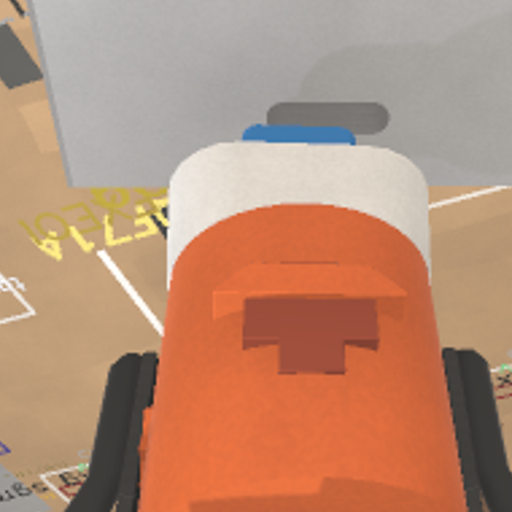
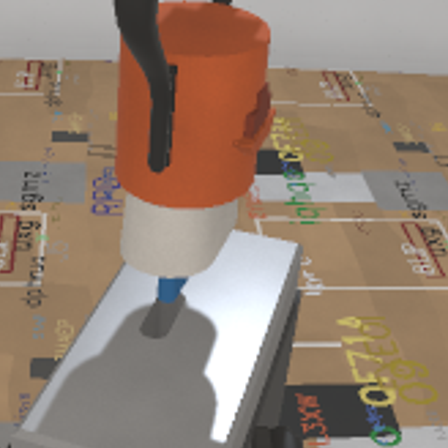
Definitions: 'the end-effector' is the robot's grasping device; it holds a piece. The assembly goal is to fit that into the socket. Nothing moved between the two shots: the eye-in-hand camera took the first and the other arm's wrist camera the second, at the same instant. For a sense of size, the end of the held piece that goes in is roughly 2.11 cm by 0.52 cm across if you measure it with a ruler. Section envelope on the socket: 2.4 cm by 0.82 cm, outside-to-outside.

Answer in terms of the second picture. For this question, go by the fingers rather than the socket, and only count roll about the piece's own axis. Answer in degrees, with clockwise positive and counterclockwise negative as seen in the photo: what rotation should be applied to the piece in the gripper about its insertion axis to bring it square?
-3.0°
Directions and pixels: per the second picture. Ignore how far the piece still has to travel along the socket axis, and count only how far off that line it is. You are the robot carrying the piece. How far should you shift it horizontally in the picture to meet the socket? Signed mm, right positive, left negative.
-3.0 mm
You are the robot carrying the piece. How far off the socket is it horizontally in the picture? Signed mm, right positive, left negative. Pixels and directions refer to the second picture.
+3.0 mm
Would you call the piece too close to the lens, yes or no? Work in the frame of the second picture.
No
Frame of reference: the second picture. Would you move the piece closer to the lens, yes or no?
Yes
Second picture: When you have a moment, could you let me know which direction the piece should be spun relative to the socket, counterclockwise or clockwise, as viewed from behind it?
Counterclockwise
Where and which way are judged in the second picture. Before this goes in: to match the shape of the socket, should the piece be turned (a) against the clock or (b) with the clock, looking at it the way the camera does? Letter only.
a
